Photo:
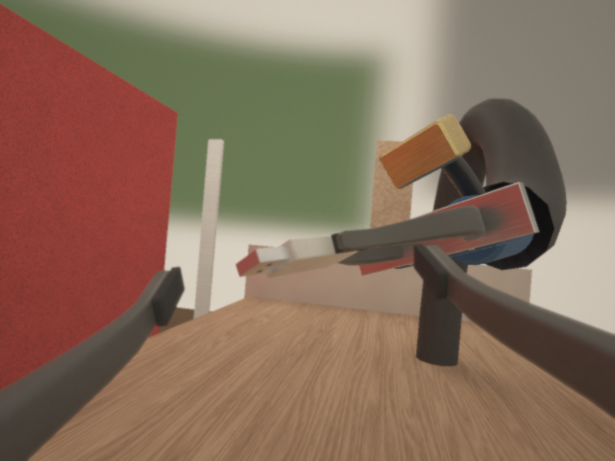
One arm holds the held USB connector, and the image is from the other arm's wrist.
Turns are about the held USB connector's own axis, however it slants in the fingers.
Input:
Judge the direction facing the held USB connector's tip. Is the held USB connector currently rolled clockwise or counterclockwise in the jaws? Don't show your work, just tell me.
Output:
counterclockwise
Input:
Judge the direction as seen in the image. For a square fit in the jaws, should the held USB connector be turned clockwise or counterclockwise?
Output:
clockwise
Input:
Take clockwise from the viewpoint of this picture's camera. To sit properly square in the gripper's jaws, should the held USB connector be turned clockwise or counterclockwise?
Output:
clockwise
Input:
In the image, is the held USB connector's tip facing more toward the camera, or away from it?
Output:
toward
